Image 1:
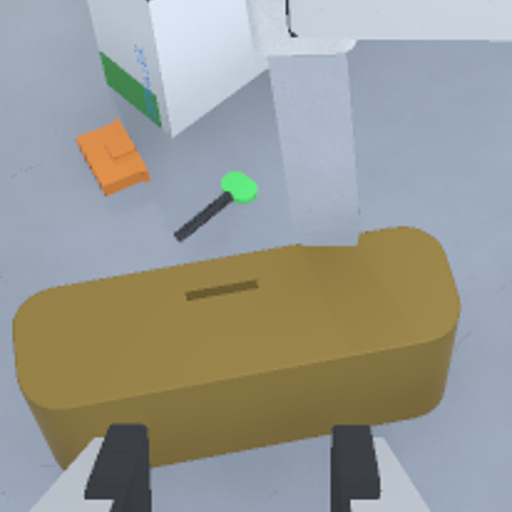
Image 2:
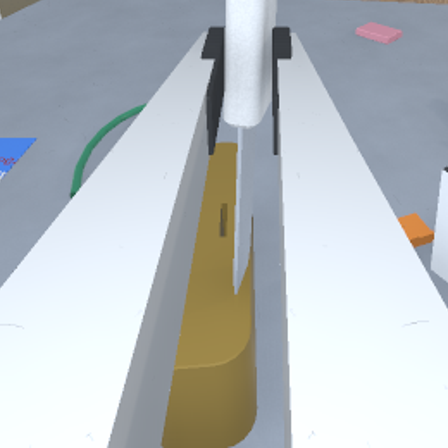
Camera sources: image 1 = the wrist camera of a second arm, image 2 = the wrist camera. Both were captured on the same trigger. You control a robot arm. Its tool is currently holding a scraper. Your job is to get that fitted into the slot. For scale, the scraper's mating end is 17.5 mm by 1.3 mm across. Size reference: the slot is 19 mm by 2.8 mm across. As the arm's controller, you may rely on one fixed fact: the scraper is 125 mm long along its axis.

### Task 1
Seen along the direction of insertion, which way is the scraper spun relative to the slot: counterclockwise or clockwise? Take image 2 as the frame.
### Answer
It's spun clockwise.
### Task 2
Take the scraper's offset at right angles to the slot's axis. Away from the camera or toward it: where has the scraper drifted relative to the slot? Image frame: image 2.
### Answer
Toward it
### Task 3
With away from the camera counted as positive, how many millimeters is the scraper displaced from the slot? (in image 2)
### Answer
-31.1 mm
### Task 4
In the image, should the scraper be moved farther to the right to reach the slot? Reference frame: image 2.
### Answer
No
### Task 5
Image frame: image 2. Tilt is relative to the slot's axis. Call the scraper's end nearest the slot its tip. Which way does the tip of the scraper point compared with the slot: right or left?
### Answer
Left
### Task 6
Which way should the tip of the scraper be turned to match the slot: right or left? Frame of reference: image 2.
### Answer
Right
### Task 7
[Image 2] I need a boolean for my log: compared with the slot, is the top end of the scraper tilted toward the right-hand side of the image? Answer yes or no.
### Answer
yes
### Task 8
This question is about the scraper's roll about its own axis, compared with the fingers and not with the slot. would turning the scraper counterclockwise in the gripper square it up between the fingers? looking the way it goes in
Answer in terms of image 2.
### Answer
yes
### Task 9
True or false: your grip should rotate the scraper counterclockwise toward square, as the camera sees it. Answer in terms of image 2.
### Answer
True
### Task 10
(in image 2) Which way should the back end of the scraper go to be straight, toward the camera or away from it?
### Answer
Toward the camera, by 3.2°.
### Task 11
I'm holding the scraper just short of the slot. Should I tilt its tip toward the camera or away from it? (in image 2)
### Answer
Away from the camera.
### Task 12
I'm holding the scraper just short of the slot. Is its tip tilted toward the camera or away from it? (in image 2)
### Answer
Toward the camera.
